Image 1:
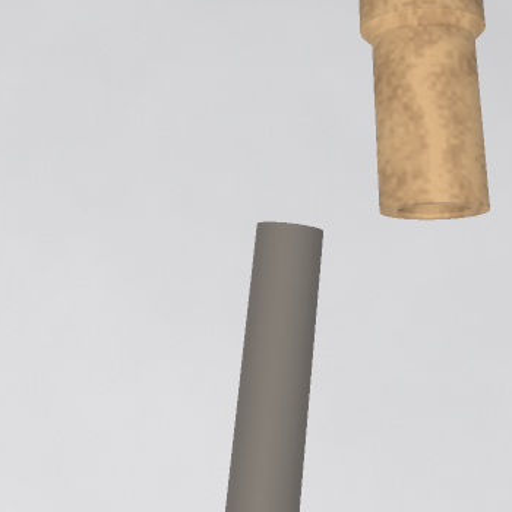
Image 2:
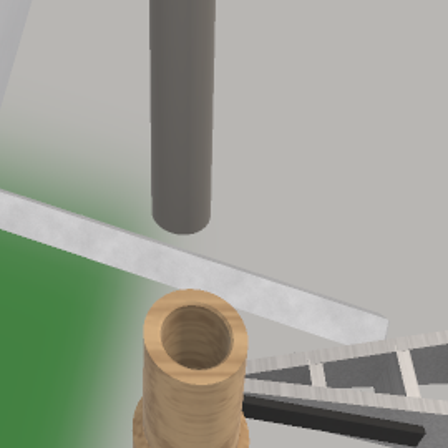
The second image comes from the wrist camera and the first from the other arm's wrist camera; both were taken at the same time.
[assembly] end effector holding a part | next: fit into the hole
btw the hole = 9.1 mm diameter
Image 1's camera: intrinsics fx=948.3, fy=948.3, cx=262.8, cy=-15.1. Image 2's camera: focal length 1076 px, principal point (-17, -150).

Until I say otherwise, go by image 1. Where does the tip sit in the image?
(290, 227)

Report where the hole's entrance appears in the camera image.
(434, 211)

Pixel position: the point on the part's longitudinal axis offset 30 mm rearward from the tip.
(264, 493)

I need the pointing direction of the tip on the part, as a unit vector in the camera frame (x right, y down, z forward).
[0.11, -0.92, 0.36]

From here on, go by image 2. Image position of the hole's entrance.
(195, 335)

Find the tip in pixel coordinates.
(181, 212)

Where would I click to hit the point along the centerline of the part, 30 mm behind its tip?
(181, 46)

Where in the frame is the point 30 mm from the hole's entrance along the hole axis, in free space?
(202, 185)

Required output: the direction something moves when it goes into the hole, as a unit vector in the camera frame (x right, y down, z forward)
[0.08, 0.83, 0.55]

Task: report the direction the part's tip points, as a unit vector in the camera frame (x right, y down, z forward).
[0.08, 0.89, 0.46]

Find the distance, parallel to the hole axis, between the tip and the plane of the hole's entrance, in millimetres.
1.7 mm

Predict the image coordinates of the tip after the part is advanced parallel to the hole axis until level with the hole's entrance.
(180, 219)

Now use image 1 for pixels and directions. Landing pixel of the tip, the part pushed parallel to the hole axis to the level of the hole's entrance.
(290, 214)

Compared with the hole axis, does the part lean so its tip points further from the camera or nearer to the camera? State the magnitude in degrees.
0°

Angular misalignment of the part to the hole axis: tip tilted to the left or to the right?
right

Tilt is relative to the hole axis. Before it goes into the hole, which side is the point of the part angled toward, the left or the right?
It's angled toward the right.

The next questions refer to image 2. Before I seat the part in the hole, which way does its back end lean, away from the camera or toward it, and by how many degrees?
Away from the camera, by 6 degrees.
